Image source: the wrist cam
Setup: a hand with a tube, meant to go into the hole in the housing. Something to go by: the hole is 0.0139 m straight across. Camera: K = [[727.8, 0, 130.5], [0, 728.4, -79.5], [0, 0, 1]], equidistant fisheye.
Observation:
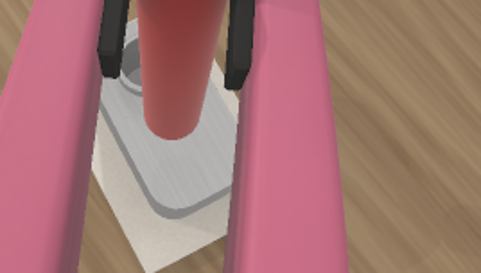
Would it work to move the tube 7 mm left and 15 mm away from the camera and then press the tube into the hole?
Yes. It's already straight, so go ahead.
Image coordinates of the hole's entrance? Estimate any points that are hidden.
(147, 61)
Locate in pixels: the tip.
(172, 112)
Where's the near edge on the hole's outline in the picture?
(145, 87)
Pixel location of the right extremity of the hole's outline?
(174, 62)
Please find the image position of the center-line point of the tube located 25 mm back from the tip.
(174, 83)
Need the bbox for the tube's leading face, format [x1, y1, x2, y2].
[143, 85, 200, 140]
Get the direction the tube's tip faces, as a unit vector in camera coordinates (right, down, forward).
[0.03, 0.49, 0.87]
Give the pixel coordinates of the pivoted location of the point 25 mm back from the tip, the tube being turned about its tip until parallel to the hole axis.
(175, 84)
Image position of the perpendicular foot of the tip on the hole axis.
(147, 51)
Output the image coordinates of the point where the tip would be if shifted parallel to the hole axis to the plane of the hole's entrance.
(171, 120)
